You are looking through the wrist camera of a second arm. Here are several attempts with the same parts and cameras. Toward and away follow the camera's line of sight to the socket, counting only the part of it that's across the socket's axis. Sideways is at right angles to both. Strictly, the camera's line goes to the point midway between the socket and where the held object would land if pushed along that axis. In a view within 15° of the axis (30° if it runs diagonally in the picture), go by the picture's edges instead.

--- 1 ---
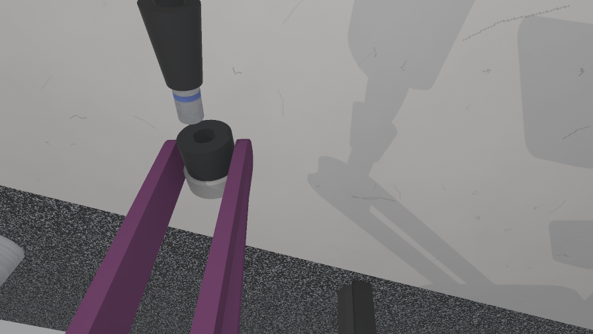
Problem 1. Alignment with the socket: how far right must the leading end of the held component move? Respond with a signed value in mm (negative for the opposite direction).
2.4

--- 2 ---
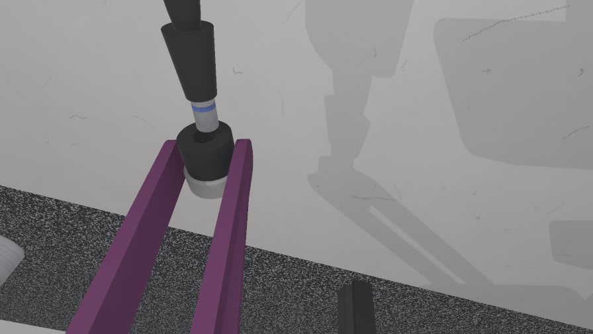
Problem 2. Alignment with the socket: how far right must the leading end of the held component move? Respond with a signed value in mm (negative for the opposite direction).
-2.2

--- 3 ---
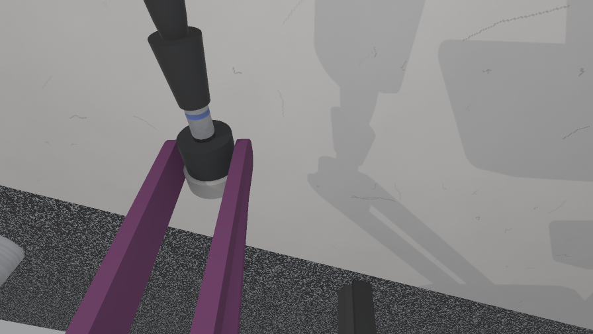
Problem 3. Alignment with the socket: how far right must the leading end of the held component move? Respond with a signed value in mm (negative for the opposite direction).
0.0

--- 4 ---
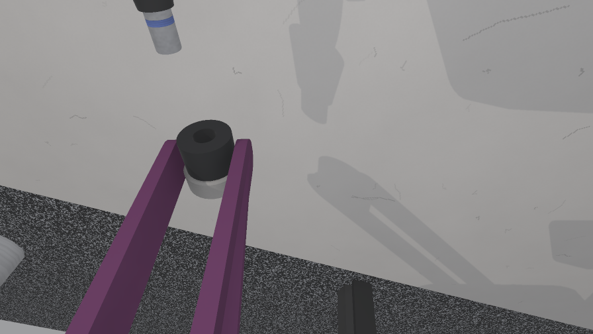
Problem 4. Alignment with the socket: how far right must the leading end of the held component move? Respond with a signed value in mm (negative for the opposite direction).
2.9

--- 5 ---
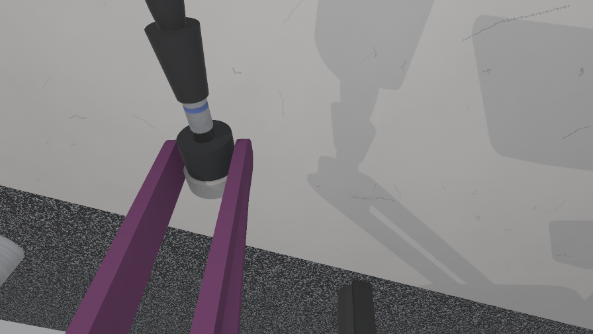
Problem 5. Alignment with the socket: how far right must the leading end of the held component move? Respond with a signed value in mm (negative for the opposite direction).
-0.1

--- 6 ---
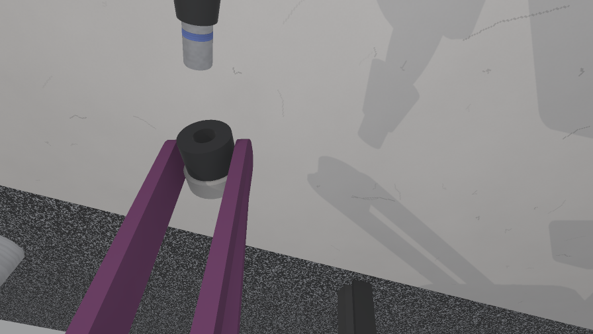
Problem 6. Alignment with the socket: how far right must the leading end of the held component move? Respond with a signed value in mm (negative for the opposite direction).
-4.3

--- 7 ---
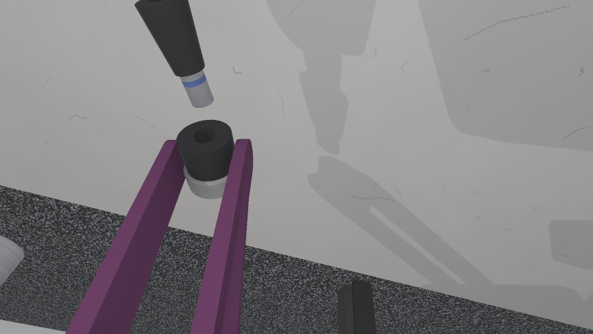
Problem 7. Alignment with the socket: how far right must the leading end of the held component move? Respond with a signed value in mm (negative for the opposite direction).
-2.9

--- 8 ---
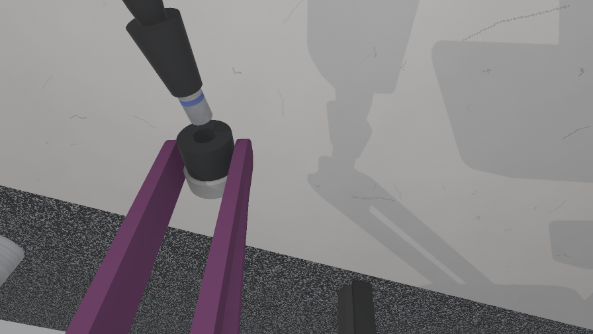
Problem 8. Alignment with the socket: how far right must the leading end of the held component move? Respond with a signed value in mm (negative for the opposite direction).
-0.9
